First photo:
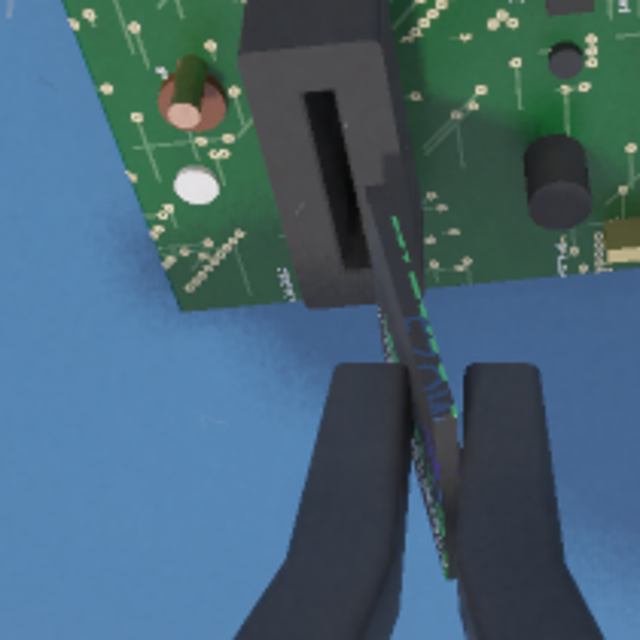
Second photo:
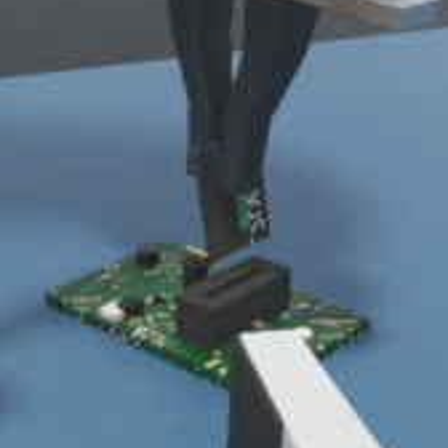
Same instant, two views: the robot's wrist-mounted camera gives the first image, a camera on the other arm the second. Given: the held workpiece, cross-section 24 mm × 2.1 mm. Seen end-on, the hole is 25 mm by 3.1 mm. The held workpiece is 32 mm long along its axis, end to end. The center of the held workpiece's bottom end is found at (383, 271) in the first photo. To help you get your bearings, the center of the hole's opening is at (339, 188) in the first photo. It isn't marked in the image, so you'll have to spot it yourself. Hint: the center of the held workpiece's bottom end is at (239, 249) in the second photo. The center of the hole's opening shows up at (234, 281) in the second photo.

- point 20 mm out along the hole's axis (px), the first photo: (333, 324)
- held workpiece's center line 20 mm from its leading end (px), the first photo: (423, 408)
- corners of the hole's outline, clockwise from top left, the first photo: (302, 94), (333, 91), (372, 270), (344, 272)
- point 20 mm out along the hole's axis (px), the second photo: (237, 216)
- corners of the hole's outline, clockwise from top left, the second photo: (201, 294), (257, 266), (266, 269), (209, 297)
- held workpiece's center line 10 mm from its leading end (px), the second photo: (235, 215)
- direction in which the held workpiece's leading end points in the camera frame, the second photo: [0.17, 0.91, 0.38]
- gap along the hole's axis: 0.68 cm
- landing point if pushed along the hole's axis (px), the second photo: (238, 270)
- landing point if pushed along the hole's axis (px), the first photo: (383, 229)

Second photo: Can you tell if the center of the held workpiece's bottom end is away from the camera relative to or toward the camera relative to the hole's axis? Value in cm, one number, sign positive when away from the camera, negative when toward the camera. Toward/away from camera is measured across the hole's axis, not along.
0.74

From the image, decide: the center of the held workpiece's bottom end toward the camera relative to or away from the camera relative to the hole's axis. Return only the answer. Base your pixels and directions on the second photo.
away

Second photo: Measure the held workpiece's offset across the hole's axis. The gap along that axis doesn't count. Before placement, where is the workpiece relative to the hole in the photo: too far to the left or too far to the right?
It's too far to the right.

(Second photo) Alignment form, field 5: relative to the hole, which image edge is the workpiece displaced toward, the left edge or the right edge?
Right edge

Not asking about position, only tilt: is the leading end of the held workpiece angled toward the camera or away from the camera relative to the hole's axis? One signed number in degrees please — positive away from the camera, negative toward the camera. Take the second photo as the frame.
-7

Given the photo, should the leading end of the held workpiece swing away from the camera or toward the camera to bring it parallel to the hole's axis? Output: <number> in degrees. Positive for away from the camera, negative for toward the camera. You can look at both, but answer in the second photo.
7

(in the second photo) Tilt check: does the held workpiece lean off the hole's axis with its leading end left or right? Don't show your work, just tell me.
right

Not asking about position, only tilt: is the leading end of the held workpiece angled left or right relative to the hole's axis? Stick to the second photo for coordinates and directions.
right

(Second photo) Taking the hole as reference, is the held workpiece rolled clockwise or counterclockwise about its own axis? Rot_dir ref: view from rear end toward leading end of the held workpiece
clockwise

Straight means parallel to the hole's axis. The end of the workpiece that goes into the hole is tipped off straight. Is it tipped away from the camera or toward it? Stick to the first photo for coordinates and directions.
away

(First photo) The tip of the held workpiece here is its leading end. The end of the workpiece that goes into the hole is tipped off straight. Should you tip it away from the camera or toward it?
toward
